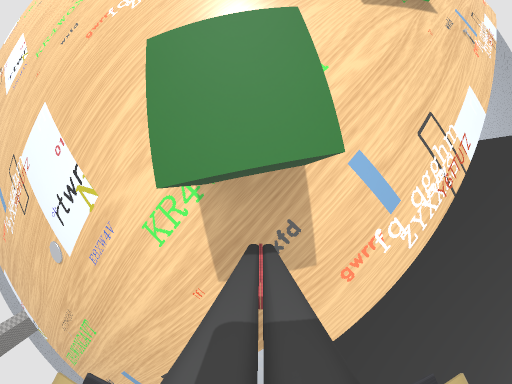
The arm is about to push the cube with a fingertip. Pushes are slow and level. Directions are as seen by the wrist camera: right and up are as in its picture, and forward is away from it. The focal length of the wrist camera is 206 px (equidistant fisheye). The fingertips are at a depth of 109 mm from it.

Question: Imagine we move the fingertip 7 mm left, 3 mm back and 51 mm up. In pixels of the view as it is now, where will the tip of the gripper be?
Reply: (248, 155)

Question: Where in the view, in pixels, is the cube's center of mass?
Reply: (240, 108)

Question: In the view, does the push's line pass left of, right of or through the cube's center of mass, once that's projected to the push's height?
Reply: Through it

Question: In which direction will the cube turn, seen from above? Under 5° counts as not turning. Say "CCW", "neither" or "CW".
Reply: neither
